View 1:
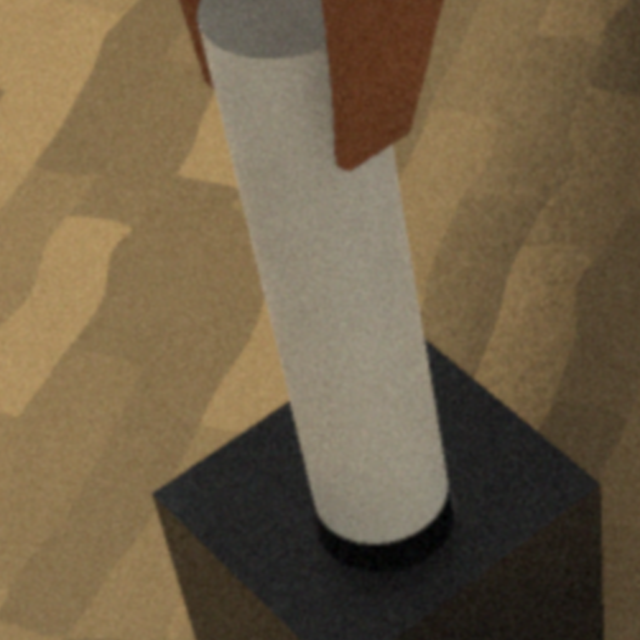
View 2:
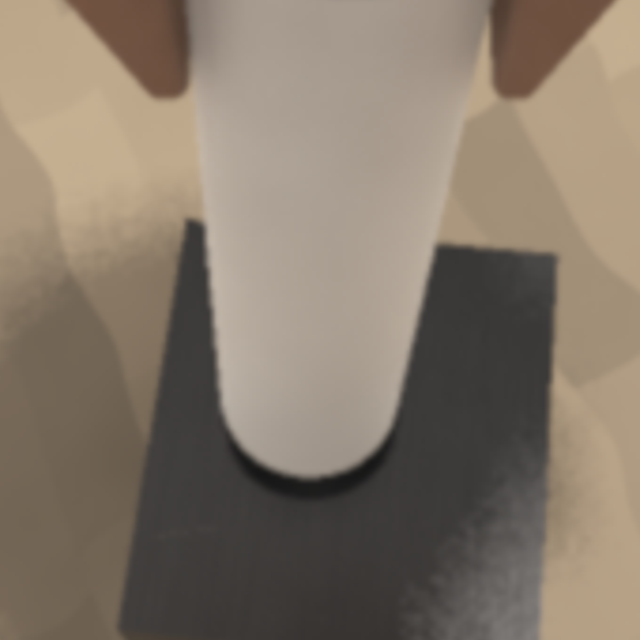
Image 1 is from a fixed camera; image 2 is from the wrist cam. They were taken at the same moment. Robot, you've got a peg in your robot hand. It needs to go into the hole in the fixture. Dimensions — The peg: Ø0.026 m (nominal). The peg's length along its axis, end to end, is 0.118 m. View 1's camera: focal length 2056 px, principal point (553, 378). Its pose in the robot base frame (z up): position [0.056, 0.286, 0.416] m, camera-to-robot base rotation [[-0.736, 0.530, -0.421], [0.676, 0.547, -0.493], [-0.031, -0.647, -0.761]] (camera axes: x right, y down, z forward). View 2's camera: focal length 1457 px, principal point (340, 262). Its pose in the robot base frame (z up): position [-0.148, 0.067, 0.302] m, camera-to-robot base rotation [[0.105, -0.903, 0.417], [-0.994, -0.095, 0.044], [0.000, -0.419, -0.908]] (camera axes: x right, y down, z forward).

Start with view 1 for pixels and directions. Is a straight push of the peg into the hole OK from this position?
Yes. It's lined up and straight, so slide it straight in.
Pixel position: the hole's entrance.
(385, 514)
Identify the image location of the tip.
(380, 490)
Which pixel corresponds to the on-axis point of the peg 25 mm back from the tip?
(363, 405)
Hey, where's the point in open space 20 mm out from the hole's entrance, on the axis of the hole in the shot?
(375, 451)
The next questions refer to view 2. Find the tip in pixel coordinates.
(309, 391)
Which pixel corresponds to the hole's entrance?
(310, 410)
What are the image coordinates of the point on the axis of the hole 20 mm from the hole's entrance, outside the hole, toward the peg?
(307, 363)
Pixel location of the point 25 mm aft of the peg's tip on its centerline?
(314, 326)
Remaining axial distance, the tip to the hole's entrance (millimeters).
8.1 mm
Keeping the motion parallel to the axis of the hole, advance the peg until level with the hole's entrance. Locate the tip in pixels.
(310, 409)
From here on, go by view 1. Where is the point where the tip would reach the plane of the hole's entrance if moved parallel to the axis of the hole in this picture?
(384, 514)
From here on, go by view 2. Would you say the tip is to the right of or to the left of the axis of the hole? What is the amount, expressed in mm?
0.0 mm
